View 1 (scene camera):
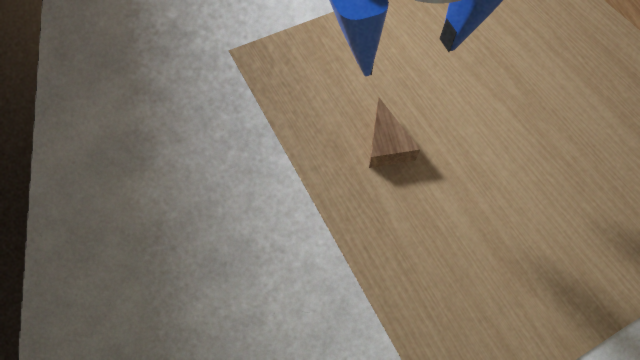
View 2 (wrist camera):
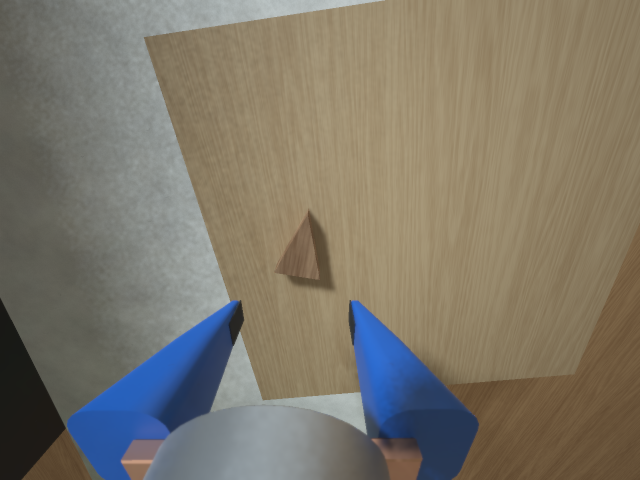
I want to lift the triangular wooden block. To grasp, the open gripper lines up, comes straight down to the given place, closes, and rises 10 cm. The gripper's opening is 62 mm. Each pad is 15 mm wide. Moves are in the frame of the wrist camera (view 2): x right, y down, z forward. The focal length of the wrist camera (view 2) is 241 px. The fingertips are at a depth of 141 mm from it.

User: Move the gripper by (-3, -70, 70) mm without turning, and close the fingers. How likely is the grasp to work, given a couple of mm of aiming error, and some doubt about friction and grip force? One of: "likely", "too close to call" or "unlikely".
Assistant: too close to call

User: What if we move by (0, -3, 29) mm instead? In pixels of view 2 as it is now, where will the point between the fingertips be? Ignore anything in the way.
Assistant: (300, 293)

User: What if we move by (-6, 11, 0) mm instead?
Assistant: (286, 328)

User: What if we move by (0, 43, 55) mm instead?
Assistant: (302, 343)

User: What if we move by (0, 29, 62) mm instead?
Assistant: (303, 322)

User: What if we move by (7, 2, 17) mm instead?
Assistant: (308, 306)

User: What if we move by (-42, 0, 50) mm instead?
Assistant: (249, 291)

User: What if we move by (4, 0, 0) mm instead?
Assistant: (302, 310)

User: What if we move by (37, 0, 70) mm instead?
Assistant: (346, 286)
